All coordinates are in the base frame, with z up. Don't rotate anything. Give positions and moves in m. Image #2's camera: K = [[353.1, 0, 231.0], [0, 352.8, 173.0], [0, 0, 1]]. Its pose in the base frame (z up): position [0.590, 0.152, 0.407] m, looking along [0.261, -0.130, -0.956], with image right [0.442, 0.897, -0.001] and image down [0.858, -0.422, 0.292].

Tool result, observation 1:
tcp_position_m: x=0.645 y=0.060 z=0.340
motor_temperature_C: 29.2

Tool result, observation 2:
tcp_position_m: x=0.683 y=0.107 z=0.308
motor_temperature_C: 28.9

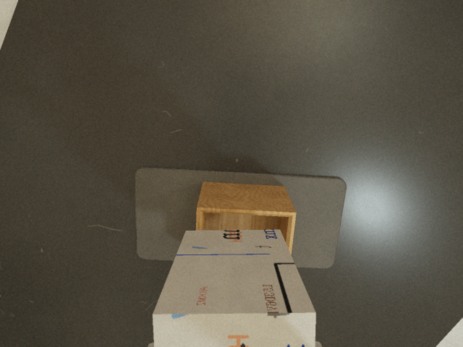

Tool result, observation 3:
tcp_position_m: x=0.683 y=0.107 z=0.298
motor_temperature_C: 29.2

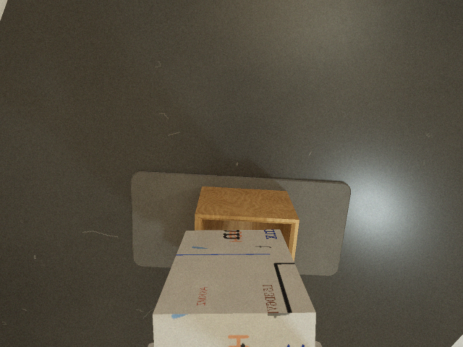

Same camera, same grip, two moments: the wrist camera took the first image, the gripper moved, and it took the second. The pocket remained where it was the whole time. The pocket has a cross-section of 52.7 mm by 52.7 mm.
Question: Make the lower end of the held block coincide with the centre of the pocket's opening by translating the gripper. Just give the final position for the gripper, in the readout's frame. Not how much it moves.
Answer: x=0.688 y=0.112 z=0.282
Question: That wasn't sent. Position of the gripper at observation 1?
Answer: x=0.645 y=0.060 z=0.340
